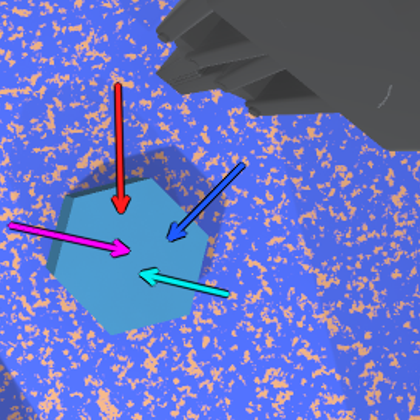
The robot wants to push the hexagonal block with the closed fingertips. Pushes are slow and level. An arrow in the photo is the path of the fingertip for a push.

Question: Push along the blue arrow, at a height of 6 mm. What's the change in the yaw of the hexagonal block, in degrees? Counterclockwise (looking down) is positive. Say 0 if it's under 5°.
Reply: -6
